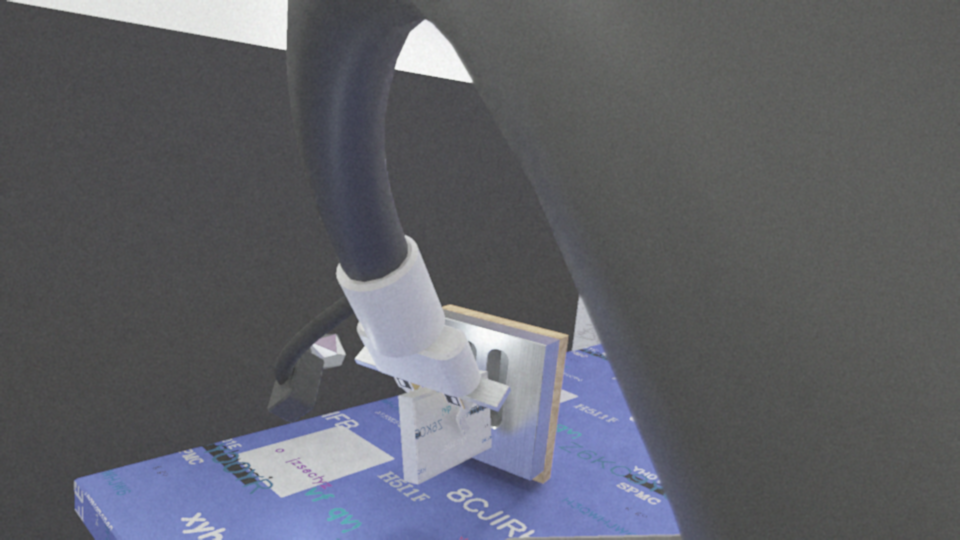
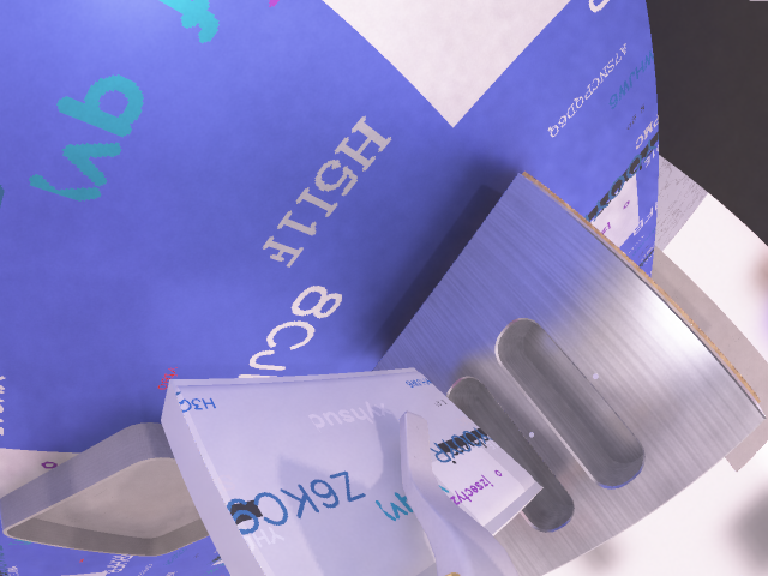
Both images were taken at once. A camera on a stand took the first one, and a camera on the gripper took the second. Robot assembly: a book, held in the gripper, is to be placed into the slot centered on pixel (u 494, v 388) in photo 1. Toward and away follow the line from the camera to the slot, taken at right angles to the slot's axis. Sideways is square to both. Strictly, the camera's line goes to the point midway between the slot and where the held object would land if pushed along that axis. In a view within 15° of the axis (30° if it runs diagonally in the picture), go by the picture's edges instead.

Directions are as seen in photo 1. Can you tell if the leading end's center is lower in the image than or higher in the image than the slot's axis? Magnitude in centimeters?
1.09 cm lower

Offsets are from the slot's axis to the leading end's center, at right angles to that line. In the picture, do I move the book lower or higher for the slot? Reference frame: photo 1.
Move it higher in the picture.

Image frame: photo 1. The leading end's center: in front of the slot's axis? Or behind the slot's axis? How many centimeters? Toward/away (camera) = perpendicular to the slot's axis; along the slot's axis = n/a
0.87 cm behind

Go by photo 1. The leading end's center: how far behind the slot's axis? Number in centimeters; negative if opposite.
+0.87

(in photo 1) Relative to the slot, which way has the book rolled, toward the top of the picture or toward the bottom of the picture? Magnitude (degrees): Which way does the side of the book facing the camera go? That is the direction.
11.1° up

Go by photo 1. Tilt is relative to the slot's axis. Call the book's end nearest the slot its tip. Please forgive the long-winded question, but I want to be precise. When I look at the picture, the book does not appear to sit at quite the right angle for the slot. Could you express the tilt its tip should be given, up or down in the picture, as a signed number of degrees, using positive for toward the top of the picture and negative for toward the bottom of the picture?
+3.0°

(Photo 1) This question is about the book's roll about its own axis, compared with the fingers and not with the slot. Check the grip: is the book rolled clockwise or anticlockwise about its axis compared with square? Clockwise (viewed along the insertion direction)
Anticlockwise

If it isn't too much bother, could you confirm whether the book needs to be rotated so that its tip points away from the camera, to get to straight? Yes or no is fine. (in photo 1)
Yes

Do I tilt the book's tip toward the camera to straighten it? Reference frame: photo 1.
No.

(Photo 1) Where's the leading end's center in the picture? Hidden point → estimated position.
[482, 408]

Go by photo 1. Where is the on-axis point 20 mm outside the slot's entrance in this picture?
[482, 394]

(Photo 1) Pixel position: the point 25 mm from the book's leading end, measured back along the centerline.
[464, 416]

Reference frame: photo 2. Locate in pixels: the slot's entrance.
[506, 455]

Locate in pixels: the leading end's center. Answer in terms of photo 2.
[462, 438]

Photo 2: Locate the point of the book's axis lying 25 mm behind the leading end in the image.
[422, 454]

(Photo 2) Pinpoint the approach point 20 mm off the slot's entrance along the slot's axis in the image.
[480, 471]

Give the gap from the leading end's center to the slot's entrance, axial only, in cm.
1.66

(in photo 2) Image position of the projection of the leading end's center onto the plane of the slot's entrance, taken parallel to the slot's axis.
[486, 427]

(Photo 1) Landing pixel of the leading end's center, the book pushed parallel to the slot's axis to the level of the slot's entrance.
[492, 403]

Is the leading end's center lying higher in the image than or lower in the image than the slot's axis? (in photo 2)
Higher

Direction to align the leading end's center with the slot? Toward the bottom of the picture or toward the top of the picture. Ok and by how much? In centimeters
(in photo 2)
1.37 cm down

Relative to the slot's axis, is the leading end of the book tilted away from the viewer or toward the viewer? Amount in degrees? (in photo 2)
4.7° away

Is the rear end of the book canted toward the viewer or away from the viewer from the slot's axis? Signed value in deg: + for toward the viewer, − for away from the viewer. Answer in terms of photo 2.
+4.7
